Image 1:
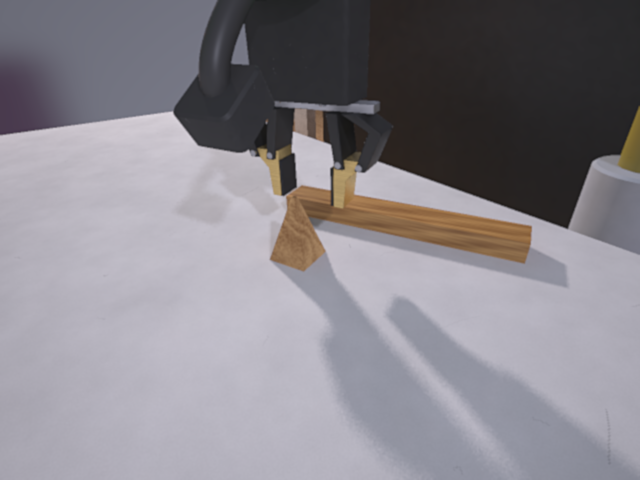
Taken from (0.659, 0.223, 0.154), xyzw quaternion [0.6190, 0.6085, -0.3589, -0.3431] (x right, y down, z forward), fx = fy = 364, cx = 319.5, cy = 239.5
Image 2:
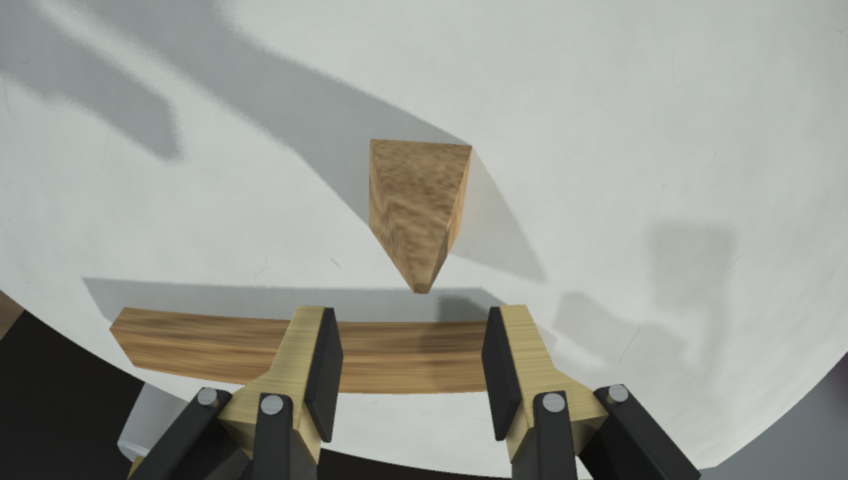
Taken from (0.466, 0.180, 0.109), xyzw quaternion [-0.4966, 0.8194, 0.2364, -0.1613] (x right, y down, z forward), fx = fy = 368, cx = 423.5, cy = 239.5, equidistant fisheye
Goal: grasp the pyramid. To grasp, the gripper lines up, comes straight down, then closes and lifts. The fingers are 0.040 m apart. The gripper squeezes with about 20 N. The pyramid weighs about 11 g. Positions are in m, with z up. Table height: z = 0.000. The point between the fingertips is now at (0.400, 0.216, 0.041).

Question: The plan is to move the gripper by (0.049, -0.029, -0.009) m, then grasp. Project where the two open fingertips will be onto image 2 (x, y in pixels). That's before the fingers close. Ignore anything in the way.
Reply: (331, 112) and (517, 113)

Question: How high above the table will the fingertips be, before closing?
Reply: 0.032 m

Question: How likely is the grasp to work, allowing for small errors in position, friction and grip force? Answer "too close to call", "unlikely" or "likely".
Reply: unlikely
